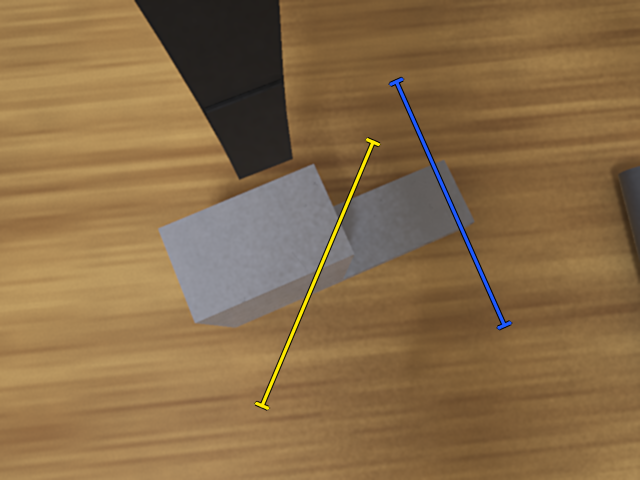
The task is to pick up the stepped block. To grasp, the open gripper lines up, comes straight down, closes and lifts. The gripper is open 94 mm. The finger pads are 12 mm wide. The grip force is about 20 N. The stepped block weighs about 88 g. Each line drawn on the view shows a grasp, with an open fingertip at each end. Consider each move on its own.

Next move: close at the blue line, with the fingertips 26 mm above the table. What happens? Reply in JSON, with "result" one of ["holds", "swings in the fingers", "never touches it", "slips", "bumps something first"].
{"result": "never touches it"}

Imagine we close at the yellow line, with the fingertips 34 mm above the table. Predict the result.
It slips out as the fingers close.
